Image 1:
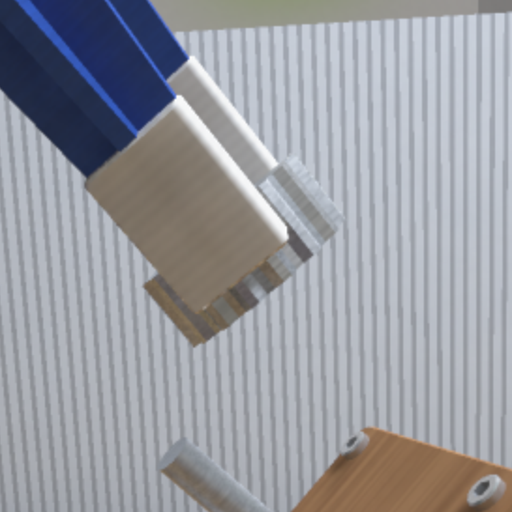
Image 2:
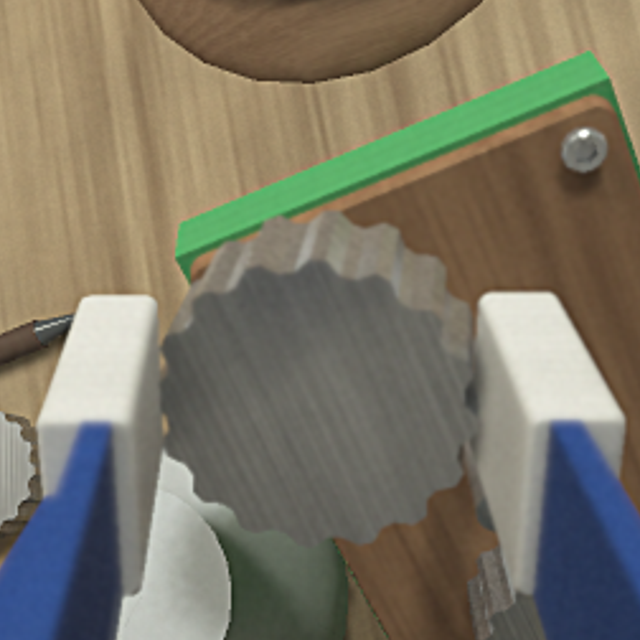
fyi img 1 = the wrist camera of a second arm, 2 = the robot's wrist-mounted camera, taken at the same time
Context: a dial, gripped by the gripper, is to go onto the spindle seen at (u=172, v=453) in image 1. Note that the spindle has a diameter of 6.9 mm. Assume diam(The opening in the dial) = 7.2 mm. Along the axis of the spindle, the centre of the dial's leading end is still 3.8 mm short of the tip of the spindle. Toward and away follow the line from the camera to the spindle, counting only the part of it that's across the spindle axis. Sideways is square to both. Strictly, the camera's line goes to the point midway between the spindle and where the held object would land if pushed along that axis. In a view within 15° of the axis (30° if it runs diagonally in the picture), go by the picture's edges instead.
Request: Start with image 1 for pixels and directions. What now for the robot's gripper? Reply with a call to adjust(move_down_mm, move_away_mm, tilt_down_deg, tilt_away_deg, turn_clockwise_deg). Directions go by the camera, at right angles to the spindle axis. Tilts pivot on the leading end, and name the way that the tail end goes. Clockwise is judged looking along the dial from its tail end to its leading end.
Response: adjust(31.1, -13.9, 8, -7, 0)
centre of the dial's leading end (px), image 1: (267, 283)
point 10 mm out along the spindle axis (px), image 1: (126, 414)
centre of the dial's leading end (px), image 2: (325, 351)
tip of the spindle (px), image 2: (504, 511)
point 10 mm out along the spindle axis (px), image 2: (519, 567)
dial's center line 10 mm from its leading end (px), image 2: (315, 394)
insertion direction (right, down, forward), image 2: [0.02, -0.50, 0.87]
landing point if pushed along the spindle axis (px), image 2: (324, 333)
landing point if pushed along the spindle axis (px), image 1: (283, 298)

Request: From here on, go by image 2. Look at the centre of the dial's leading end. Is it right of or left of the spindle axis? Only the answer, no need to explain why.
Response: left

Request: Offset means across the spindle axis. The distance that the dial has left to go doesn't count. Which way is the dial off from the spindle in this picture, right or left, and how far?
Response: Left, 16.8 mm

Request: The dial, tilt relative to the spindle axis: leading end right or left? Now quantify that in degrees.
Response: 7° right

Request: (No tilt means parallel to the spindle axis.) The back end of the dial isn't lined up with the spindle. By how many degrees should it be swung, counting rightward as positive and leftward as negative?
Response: +7°
